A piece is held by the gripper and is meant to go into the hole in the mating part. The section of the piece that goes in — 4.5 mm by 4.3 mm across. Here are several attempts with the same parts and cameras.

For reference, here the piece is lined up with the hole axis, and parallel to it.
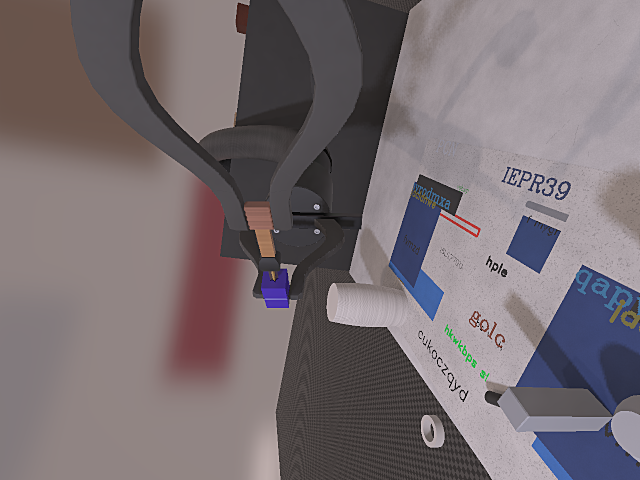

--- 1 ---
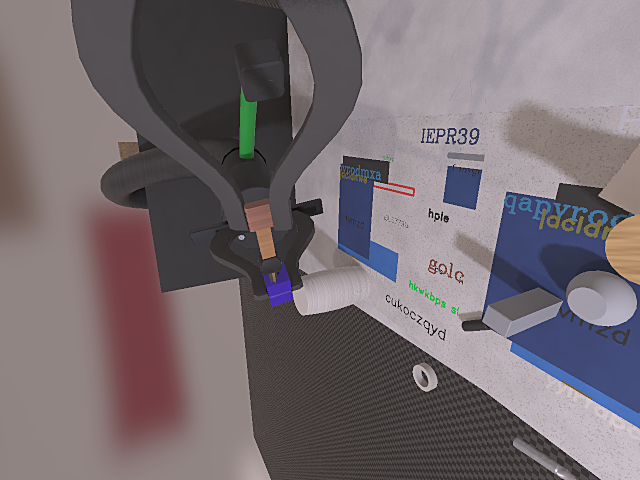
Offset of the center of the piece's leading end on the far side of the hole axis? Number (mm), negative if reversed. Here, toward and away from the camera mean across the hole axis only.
-3.5
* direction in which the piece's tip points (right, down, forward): [0.01, 0.65, 0.76]

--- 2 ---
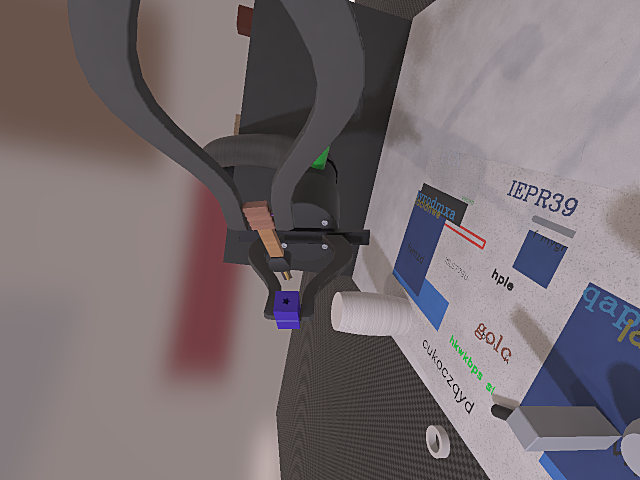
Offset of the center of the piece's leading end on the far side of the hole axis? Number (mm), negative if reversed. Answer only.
7.8
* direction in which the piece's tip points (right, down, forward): [0.17, 0.63, 0.76]

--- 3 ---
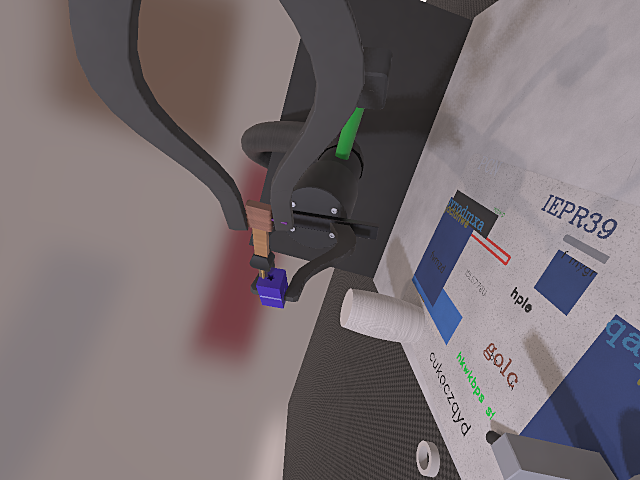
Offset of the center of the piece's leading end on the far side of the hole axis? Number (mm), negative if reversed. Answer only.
1.9
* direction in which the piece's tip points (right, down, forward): [-0.10, 0.60, 0.79]

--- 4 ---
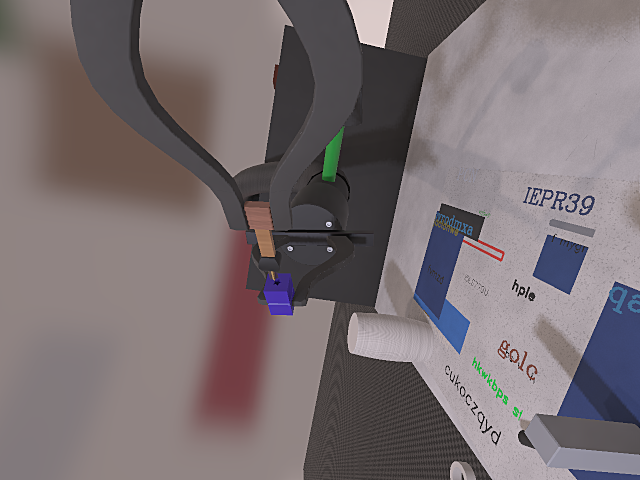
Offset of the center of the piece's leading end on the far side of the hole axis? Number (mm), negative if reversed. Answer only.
0.5
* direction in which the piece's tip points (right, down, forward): [0.01, 0.63, 0.78]

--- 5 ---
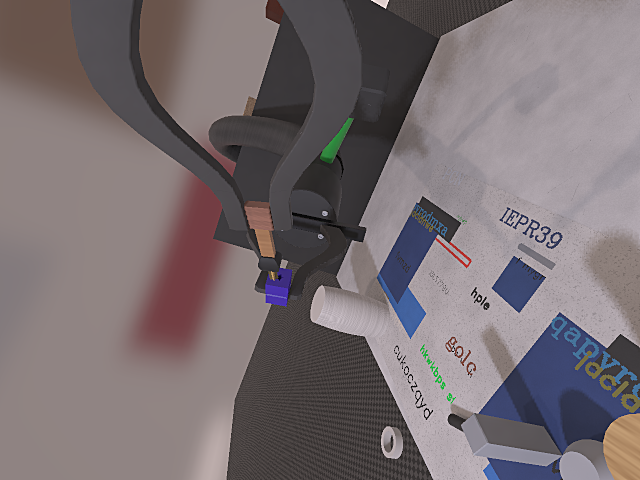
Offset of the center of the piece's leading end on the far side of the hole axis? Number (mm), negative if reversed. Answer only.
-5.6
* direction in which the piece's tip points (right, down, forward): [0.01, 0.63, 0.78]

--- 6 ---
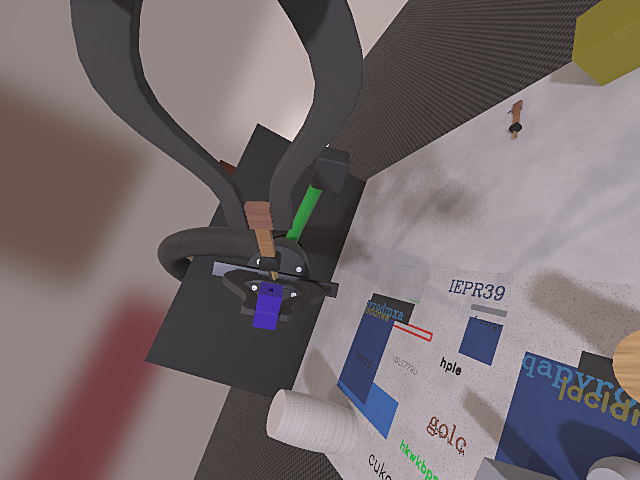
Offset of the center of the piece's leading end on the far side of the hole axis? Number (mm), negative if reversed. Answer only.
-2.4
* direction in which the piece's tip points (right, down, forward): [0.01, 0.63, 0.78]
